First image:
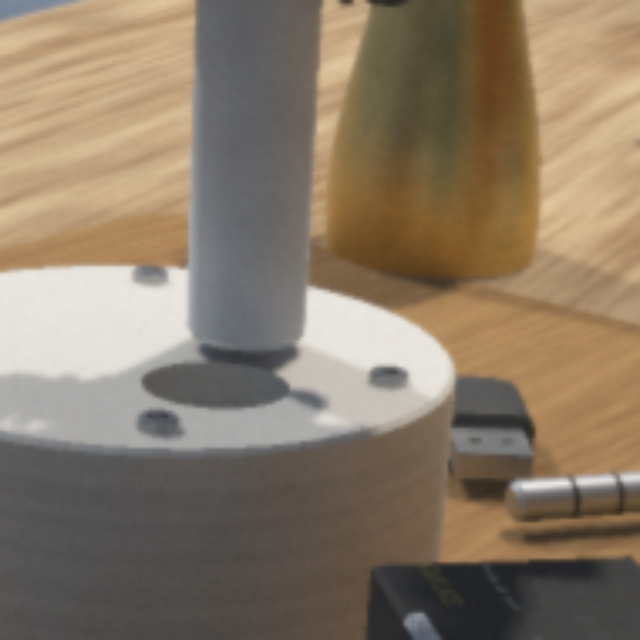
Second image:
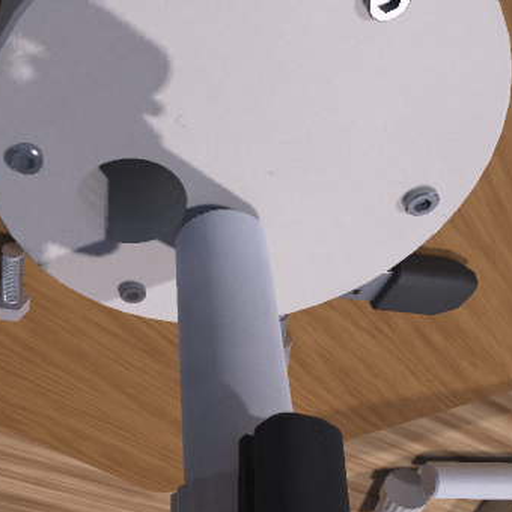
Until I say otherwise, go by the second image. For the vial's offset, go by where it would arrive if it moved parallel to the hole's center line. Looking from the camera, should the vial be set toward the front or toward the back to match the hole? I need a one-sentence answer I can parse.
It should be set toward the front.

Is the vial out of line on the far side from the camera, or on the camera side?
On the far side from the camera, 7.8 mm.

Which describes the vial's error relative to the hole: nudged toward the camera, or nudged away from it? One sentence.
It's nudged away from the camera.

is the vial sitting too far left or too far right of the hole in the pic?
too far right
